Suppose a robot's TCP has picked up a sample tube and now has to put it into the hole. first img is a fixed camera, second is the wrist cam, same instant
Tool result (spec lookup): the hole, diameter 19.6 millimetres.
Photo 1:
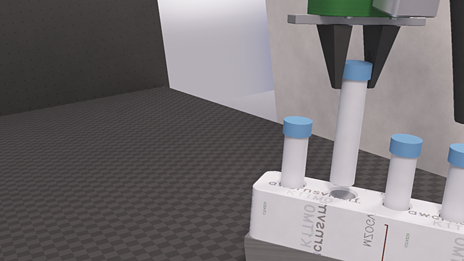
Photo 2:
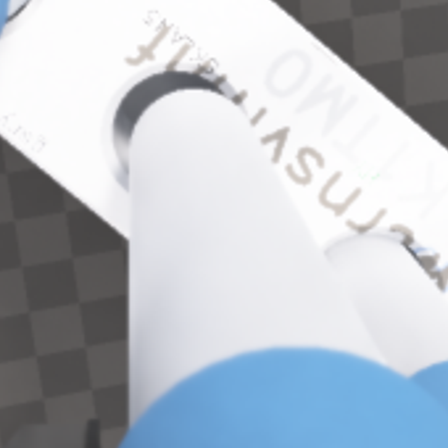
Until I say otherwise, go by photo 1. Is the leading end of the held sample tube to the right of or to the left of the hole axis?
Left

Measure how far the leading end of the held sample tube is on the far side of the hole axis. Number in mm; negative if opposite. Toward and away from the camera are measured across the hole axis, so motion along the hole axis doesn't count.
-1
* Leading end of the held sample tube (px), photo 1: [341, 182]
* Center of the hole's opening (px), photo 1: [342, 193]
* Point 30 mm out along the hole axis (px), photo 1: [347, 155]
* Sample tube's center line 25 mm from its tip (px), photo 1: [345, 151]
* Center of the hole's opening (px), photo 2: [175, 135]
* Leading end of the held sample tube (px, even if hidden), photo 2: [192, 150]
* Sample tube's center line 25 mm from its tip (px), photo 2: [207, 206]
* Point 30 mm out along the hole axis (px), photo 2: [188, 196]
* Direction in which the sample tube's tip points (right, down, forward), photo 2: [0.00, -0.11, 0.99]
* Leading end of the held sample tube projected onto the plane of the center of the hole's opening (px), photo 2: [188, 135]
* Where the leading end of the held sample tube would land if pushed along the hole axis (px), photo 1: [340, 193]
